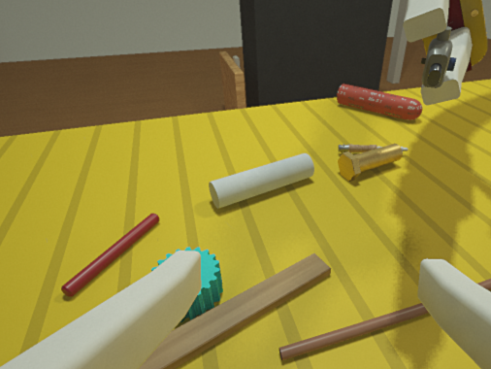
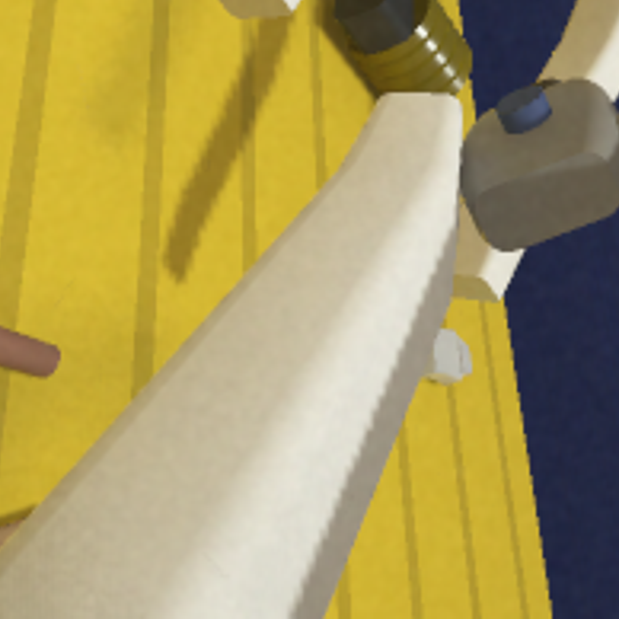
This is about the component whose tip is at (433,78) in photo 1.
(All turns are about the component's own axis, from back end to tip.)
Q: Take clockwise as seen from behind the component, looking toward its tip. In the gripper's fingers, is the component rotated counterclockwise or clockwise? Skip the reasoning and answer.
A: counterclockwise

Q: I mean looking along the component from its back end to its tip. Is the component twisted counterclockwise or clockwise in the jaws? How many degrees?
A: counterclockwise, 24°

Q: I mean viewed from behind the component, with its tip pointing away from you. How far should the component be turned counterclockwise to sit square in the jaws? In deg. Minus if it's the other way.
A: -24

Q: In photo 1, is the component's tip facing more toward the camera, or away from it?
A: toward

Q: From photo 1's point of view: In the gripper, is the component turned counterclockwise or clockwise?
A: clockwise
